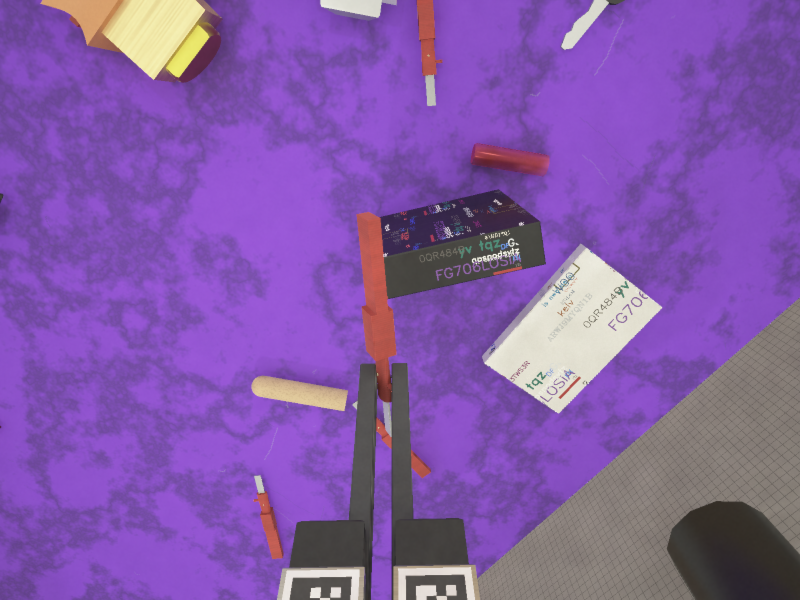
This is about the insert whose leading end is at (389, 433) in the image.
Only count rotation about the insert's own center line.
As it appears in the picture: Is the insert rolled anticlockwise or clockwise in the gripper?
anticlockwise
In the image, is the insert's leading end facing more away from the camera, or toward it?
away
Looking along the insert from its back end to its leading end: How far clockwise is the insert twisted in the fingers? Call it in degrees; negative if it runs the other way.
-25.2
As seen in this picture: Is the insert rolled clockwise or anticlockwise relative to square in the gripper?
anticlockwise
